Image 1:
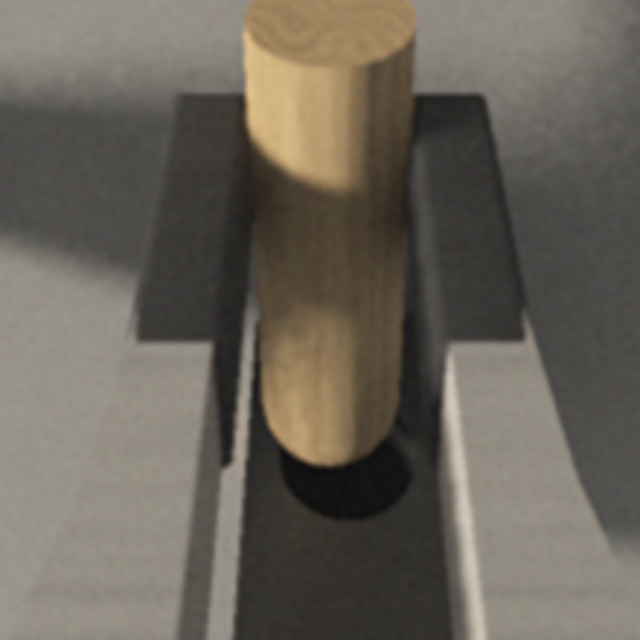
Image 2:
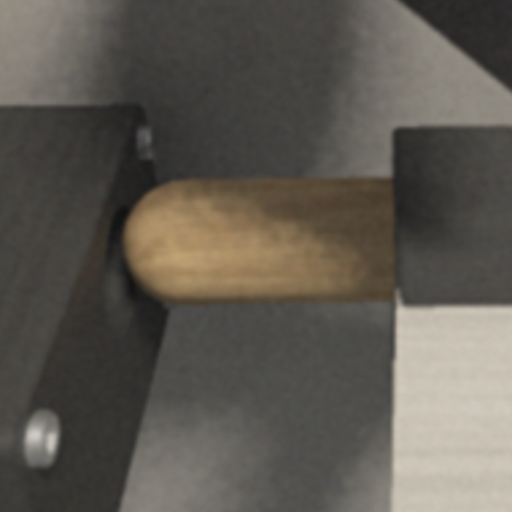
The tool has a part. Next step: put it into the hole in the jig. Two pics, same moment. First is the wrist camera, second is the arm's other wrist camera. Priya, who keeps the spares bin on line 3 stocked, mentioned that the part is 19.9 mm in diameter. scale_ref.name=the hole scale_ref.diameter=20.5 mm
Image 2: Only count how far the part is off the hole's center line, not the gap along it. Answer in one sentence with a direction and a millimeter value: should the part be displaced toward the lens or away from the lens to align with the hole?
It should be displaced 1.1 mm toward the lens.

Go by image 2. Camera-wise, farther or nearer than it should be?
Farther

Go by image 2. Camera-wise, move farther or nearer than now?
Nearer

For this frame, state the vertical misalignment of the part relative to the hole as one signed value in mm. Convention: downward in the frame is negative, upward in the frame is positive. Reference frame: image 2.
+4.3 mm

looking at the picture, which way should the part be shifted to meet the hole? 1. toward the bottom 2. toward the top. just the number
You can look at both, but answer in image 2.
1

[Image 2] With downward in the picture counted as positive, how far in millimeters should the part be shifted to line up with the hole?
+4.3 mm
